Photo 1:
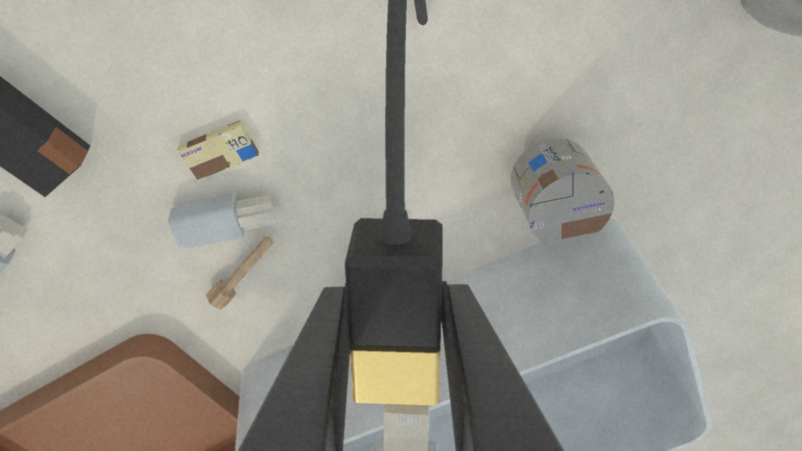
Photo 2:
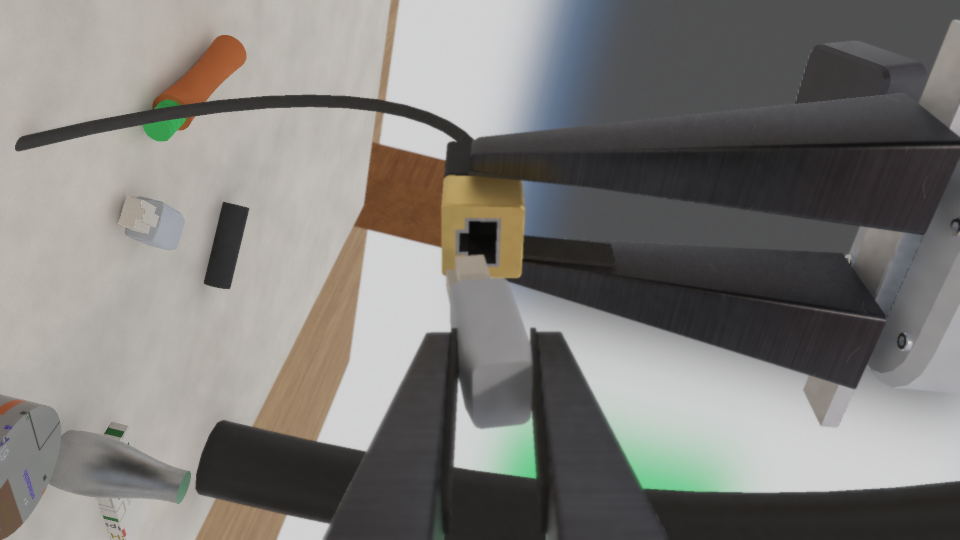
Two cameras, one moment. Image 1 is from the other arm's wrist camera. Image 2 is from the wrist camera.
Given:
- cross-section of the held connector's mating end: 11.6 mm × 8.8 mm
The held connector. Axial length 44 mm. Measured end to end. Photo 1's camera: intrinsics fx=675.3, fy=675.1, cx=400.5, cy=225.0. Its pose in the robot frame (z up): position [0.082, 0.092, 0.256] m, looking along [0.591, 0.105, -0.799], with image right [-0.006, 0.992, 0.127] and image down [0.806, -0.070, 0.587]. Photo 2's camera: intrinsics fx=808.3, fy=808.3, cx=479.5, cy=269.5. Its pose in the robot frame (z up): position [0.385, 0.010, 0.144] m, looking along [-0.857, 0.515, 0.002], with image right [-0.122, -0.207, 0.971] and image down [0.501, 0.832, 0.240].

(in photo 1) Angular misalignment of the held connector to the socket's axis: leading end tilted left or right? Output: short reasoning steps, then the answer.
Leading end at x=407, y=405
10 mm back along its center line: x=406, y=436
If it were straight, that would be at x=407, y=432
The difference has a component of 1.2 px left
At about 3.74 px/mm, that's 1.2 / 3.74 = 0.3 mm
Its tail end leans asin(0.3 / 10) = 2° that way, so its leading end points right
Answer: right
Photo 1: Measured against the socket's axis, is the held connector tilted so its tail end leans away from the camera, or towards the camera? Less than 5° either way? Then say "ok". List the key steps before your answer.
Leading end at x=407, y=405
10 mm back along its center line: x=406, y=436
If it were straight, that would be at x=407, y=432
The difference has a component of 4.2 px towards the camera
At about 2.83 px/mm, that's 4.2 / 2.83 = 1.5 mm
Its tail end leans asin(1.5 / 10) = 9° that way, so its leading end points away from the camera
Answer: towards
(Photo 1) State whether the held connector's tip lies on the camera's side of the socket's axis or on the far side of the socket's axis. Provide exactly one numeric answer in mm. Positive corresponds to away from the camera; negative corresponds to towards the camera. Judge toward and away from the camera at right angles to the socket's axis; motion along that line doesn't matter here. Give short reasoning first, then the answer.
Photo 1: leading end at x=407, y=405, socket at x=398, y=376
Photo 2: leading end at x=469, y=276, socket at x=482, y=242
Let g be the gap along the axis, d the offset away from photo 1's camera, and s the offset to the right in photo 1
s ≈ 2.3 mm
In photo 1 it looks 7.4 mm out along the axis: 0.75 g - 0.66 d + 0.01 s = 7.4
In photo 2 it looks -3.1 mm across the axis (right is positive): -1.0 d - 0.1 s = -3.1
Solving: g = 12.4 mm, d = 2.9 mm
Answer: 2.9
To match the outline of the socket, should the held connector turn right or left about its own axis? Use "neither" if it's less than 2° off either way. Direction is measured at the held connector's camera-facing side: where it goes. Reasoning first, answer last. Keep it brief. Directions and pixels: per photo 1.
Across its leading end, its midline runs from x=385, y=403 to x=429, y=406
Matched to the socket, that would run from x=385, y=404 to x=429, y=406
So it's rolled about 1° left
Answer: neither
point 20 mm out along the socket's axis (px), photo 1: x=399, y=434
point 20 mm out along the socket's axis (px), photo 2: x=482, y=287
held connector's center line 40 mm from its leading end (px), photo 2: x=499, y=384
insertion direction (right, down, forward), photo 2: [0.00, -0.53, 0.85]
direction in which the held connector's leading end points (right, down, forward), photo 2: [-0.15, -0.50, 0.85]
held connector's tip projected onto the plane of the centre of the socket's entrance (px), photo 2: x=469, y=249
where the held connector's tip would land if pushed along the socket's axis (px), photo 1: x=407, y=368
